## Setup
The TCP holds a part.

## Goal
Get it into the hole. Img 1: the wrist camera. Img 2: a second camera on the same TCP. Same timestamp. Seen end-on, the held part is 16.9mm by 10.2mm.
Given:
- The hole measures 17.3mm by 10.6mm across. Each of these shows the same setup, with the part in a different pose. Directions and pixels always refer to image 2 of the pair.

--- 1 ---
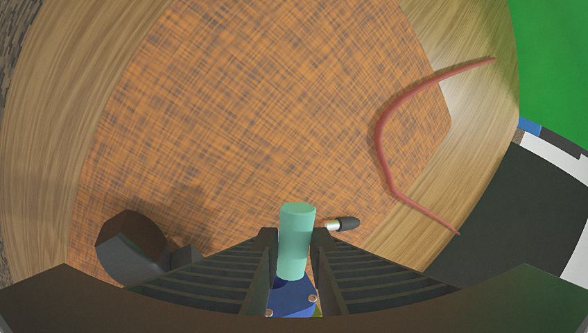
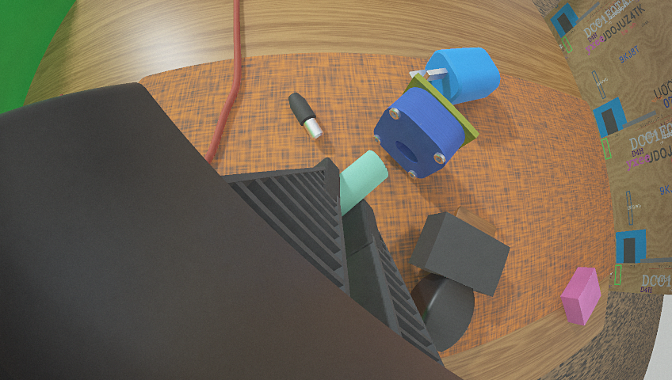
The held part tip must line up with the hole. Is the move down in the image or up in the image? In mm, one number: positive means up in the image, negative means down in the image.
-6.3
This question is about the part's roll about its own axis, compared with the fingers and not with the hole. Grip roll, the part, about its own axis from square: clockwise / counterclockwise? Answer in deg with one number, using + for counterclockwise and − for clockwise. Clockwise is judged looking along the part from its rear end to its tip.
0
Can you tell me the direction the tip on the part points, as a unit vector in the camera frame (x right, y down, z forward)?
[0.76, -0.63, 0.18]

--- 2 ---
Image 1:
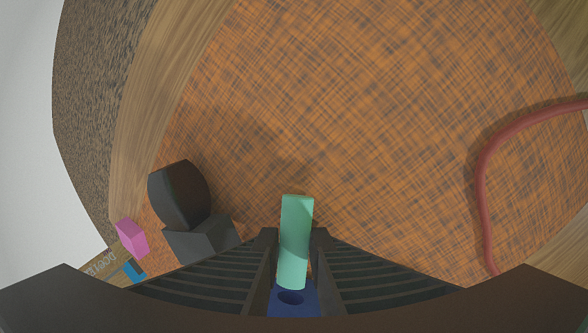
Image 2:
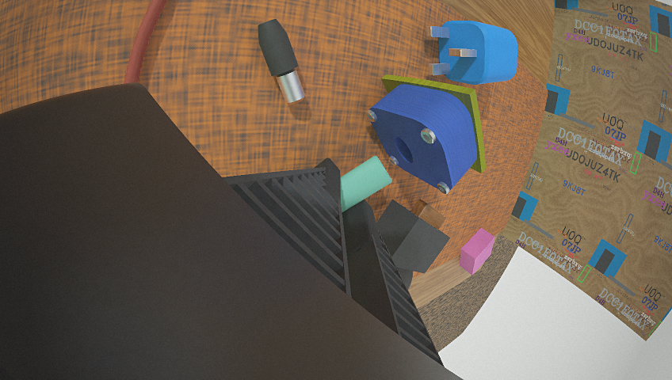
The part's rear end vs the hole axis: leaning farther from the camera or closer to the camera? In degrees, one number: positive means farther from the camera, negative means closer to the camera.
18
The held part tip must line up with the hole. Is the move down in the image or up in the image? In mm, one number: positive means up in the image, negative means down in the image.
0.1
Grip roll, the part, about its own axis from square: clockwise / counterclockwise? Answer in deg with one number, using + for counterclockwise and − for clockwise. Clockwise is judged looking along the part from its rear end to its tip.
-18
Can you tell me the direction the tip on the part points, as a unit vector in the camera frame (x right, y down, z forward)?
[0.83, -0.52, -0.22]

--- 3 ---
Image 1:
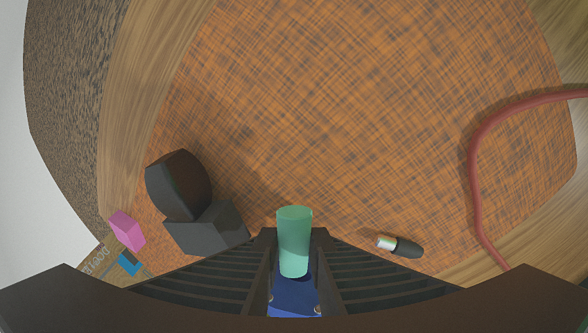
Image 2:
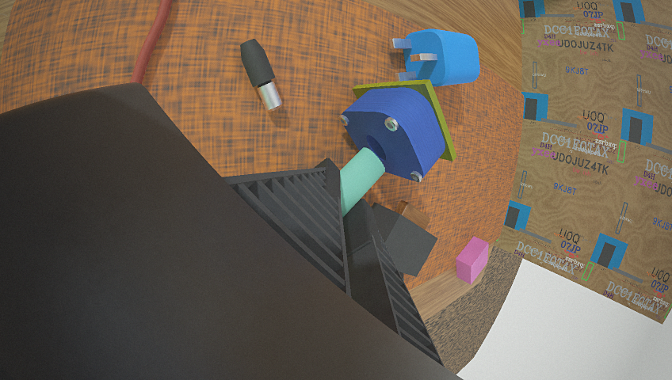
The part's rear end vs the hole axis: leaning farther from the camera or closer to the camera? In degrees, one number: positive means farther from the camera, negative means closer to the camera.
-2
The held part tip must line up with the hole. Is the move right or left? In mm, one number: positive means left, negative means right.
3.3
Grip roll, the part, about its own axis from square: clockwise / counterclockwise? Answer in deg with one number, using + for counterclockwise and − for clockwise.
4
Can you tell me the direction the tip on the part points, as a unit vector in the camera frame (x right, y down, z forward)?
[0.67, -0.70, 0.25]

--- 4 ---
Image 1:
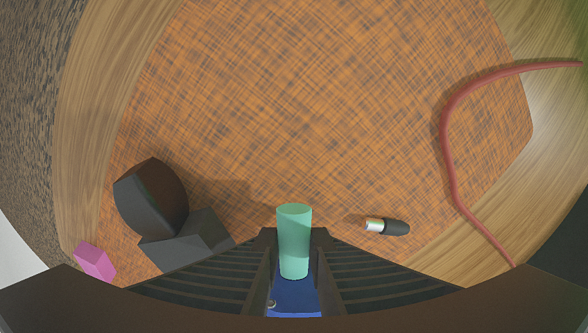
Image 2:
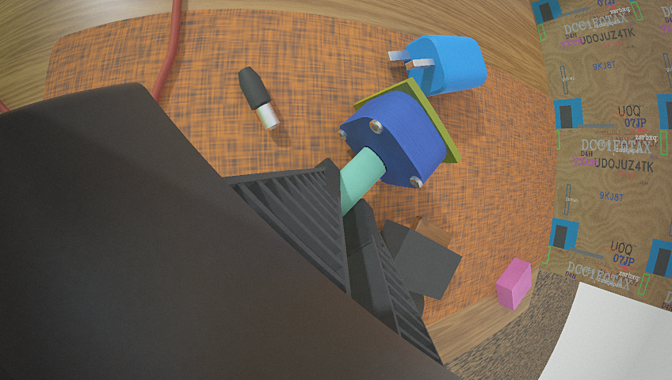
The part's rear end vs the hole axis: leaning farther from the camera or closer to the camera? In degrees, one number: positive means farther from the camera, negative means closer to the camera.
0
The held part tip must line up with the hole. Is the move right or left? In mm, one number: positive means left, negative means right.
0.0
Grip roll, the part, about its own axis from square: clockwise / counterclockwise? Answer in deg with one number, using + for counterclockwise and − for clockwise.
0
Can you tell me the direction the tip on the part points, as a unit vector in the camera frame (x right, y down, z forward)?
[0.69, -0.70, 0.19]
